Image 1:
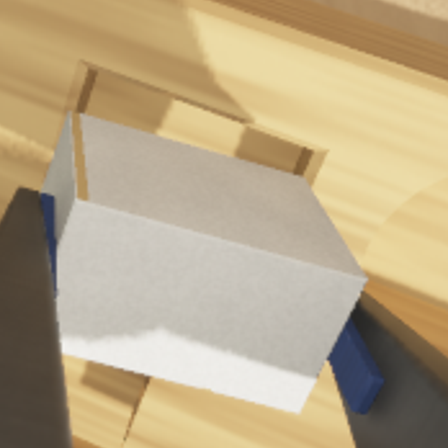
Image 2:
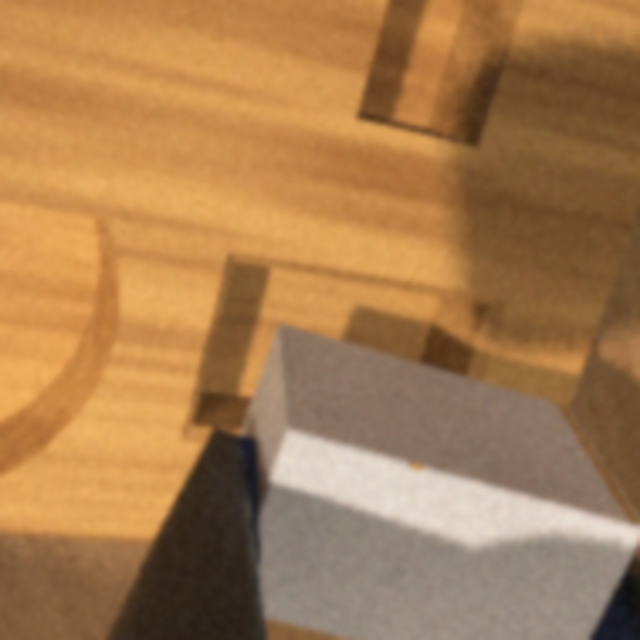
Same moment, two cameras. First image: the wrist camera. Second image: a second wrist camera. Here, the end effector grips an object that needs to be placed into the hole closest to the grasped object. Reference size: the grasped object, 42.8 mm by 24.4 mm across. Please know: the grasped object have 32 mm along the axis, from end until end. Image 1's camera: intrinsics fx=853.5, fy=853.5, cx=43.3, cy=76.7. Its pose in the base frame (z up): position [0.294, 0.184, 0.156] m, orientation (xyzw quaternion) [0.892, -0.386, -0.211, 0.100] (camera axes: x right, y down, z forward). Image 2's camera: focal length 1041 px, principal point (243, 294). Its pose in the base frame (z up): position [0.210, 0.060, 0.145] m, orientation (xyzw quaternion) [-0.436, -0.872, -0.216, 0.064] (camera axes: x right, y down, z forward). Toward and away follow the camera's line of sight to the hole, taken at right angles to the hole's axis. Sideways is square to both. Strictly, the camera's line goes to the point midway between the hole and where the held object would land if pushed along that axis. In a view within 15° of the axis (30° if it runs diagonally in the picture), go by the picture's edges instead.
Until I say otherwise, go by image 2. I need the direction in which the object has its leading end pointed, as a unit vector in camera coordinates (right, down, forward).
[0.00, -0.35, 0.94]
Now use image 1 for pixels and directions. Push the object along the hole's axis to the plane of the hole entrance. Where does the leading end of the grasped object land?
(180, 158)
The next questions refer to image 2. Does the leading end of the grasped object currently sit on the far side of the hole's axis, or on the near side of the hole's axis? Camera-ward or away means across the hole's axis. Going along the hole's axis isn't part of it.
Far side
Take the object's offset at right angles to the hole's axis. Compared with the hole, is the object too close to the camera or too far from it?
Too far
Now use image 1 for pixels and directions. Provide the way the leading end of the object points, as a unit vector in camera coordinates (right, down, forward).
[0.00, -0.35, 0.94]
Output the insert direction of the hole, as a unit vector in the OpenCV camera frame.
[0.30, -0.34, 0.89]
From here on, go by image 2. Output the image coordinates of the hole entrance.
(349, 367)
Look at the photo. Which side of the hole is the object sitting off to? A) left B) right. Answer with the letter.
A
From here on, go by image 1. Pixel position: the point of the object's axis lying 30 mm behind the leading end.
(191, 305)
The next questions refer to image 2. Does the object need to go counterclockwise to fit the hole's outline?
Yes
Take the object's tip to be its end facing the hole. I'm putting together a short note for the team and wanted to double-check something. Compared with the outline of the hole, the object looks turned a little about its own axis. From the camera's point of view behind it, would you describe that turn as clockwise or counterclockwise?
Clockwise
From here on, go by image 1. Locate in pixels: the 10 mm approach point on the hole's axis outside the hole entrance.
(166, 194)
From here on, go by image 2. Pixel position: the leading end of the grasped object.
(394, 438)
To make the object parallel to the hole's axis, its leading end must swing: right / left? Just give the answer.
Left
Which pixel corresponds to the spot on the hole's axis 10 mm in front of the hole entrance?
(375, 393)
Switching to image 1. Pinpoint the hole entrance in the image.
(175, 171)
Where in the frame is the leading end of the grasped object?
(163, 203)
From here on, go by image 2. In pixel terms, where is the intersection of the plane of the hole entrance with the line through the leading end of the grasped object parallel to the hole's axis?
(343, 385)
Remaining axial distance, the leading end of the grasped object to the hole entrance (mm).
19 mm
